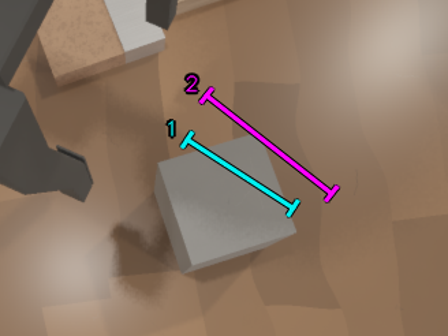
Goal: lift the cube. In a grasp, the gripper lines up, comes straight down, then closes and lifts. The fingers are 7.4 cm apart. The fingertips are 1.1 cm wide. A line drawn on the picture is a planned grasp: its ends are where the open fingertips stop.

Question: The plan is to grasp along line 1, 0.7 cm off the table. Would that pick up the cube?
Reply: No.
